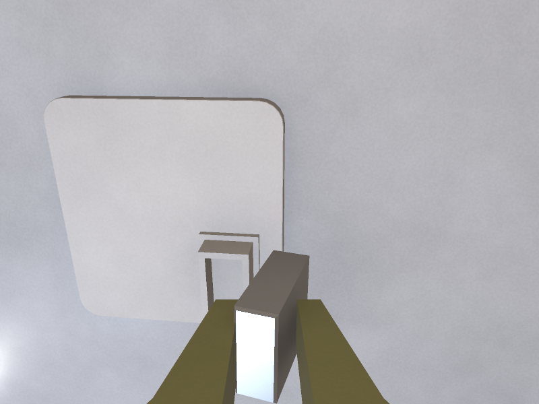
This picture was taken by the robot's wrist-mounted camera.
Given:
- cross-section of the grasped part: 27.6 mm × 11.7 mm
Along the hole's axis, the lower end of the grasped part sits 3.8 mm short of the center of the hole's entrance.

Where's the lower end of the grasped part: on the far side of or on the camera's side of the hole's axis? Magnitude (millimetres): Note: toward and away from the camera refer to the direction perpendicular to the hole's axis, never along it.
camera's side, 11.4 mm
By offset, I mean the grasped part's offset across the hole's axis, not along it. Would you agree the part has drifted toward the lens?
Yes
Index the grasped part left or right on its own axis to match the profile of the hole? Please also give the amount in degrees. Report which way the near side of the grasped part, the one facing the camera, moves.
0°
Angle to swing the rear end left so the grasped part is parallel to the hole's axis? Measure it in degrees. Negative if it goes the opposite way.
-11
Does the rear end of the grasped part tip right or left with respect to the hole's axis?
left
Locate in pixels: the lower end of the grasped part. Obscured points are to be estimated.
[290, 289]
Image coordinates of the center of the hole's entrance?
[225, 295]
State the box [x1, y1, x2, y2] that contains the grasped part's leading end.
[275, 251, 307, 326]
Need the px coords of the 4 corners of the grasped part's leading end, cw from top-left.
[276, 251], [307, 256], [304, 326], [275, 320]
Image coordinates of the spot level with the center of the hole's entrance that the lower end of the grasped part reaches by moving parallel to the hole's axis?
[291, 283]
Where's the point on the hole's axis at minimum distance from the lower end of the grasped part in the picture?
[222, 302]
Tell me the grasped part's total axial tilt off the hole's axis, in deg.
11°
